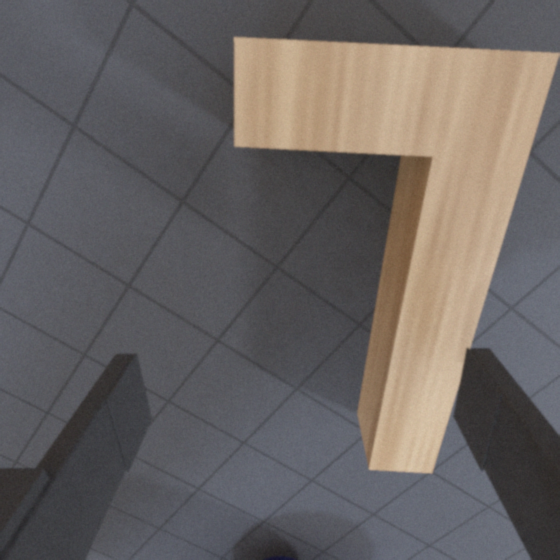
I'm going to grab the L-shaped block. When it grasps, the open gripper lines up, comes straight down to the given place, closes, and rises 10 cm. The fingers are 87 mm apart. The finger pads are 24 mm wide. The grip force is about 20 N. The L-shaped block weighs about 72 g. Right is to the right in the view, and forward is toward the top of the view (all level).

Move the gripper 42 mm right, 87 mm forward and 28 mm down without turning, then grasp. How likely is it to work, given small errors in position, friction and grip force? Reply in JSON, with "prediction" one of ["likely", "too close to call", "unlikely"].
{"prediction": "unlikely"}

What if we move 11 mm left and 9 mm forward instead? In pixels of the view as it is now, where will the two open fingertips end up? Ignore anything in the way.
[100, 359] and [424, 354]

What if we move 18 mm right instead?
[207, 388] and [525, 384]
